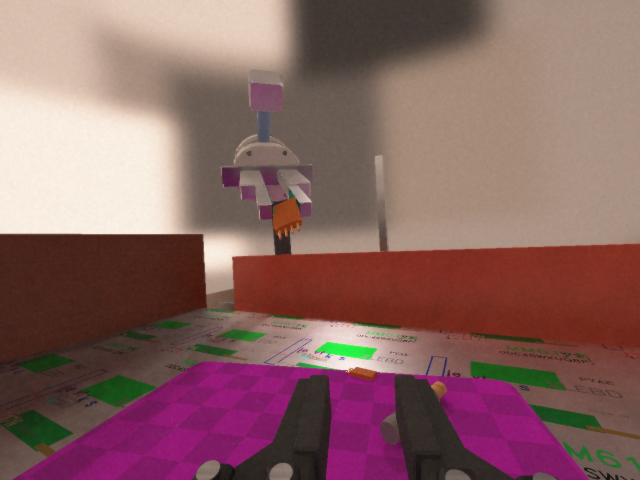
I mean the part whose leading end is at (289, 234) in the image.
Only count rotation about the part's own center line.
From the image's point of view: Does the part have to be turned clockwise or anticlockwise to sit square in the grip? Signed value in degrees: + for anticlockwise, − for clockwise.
-25
